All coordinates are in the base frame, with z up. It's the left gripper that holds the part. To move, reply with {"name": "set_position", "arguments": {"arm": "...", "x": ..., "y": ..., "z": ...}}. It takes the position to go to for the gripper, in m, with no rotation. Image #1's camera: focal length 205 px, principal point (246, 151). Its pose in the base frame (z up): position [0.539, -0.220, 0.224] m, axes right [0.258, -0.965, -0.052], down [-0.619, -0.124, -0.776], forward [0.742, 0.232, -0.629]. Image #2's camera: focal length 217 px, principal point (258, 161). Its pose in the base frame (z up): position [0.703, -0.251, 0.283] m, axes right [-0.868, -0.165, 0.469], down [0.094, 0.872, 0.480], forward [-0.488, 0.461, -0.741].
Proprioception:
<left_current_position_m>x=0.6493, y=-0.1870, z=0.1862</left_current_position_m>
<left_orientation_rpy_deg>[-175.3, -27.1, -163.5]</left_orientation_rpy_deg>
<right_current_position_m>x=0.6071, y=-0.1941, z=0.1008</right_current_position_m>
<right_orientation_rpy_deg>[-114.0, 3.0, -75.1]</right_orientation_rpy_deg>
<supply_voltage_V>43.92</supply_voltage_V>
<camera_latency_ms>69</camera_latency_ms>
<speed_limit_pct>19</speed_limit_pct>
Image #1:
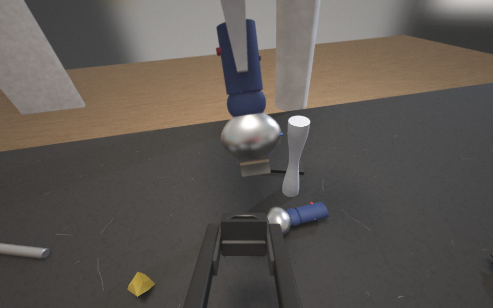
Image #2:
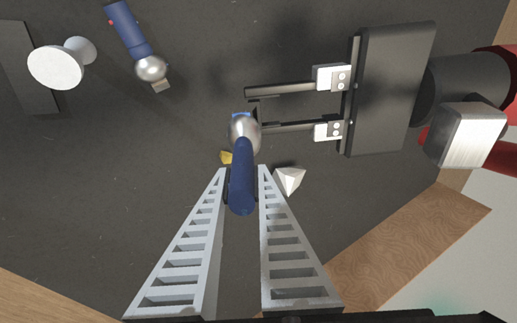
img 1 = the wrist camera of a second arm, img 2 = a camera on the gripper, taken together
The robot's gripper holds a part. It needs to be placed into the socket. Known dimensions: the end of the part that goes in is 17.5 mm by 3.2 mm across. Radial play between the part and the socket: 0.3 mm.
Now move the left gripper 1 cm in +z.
{"name": "set_position", "arguments": {"arm": "left", "x": 0.6493, "y": -0.1870, "z": 0.1962}}
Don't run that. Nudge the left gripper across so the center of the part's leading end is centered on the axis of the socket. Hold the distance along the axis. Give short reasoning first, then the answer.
Now at x=0.6493, y=-0.1870, z=0.1862
Move by x=-0.0079, y=0.0055, z=0.0036
x: 0.6493 - 0.0079 = 0.6414
y: -0.1870 + 0.0055 = -0.1815
z: 0.1862 + 0.0036 = 0.1898
Answer: {"name": "set_position", "arguments": {"arm": "left", "x": 0.6414, "y": -0.1815, "z": 0.1898}}
